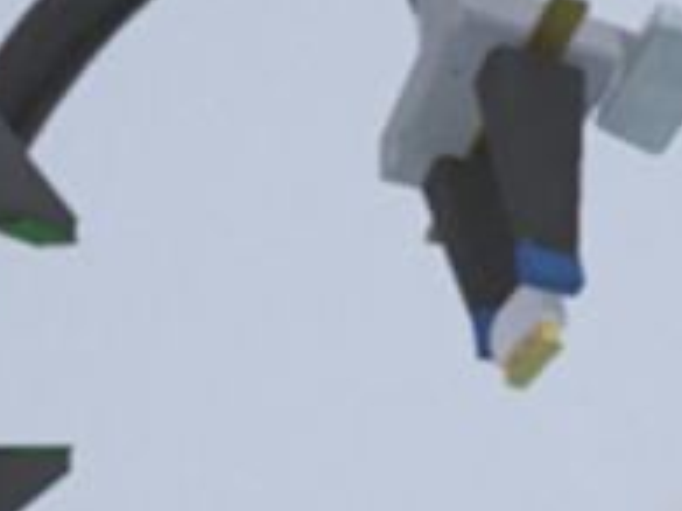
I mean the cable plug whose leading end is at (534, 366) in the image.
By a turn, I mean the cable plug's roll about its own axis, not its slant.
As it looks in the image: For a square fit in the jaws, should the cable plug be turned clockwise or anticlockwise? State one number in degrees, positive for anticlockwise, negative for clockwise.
+10

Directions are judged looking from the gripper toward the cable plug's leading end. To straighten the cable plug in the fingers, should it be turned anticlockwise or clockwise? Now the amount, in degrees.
Clockwise, 10 degrees

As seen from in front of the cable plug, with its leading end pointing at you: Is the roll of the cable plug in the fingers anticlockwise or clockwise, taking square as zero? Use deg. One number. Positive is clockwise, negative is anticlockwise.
+10

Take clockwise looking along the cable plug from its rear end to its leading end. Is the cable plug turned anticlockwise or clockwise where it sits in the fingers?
Anticlockwise
